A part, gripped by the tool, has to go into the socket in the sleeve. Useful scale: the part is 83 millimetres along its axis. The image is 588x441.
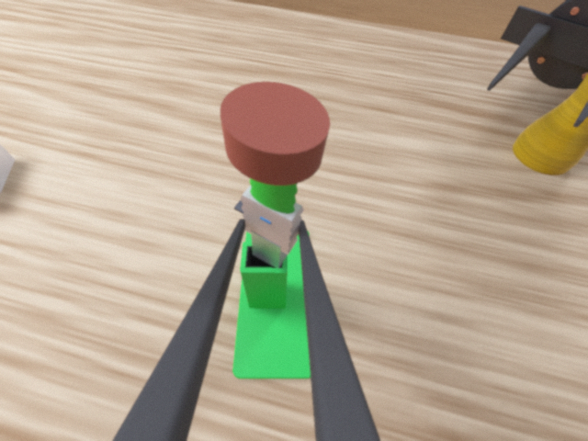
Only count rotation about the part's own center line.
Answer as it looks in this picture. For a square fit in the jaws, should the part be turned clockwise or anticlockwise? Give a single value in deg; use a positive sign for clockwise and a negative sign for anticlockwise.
-30
